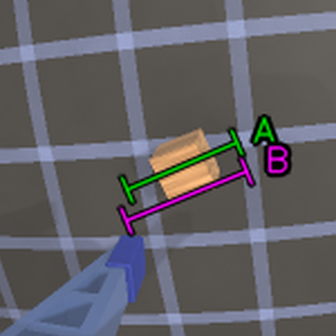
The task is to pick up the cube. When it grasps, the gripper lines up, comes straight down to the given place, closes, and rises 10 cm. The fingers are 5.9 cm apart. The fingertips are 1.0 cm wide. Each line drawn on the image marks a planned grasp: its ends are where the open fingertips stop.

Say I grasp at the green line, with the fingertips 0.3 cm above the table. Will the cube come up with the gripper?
Yes.
